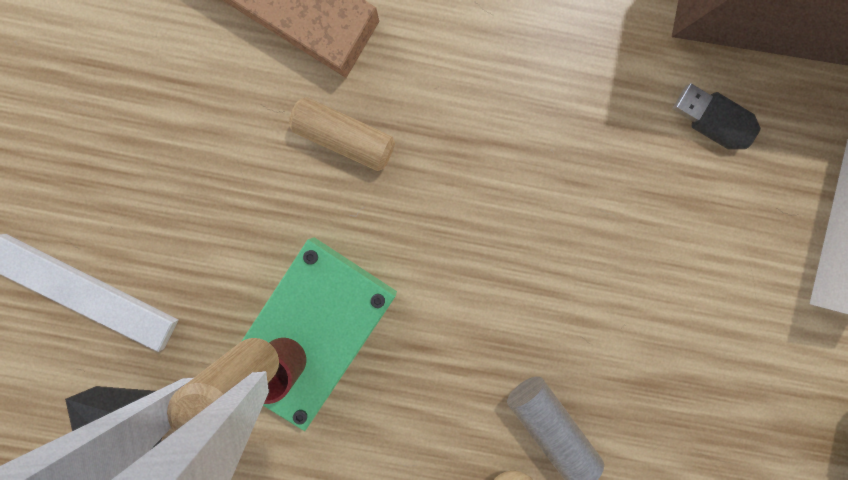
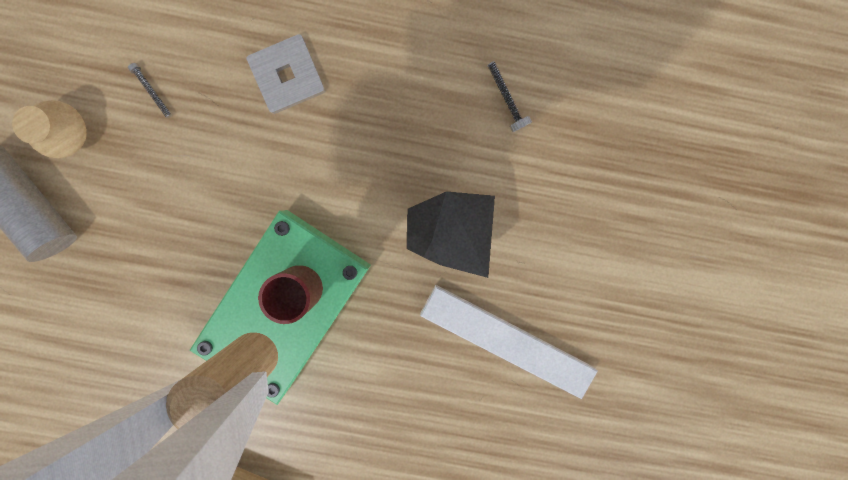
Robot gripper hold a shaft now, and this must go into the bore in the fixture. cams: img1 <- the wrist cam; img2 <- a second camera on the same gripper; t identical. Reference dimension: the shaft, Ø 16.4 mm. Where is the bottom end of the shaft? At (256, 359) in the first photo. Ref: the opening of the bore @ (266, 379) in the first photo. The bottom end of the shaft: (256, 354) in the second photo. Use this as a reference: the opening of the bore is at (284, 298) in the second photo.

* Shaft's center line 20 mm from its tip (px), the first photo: (233, 381)
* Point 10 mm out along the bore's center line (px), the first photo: (257, 389)
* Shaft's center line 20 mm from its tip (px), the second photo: (232, 375)
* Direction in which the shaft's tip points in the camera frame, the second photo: [-0.02, -0.09, 1.00]
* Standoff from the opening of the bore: 20.6 mm
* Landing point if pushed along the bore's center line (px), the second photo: (274, 337)
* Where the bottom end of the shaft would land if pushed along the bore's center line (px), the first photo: (275, 342)
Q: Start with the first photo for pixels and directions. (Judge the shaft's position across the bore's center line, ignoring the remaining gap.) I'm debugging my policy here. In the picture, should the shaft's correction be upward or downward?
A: Downward
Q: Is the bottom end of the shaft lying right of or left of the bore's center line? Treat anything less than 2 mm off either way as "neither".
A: Right
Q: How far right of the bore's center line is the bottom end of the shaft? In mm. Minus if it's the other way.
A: +4.0
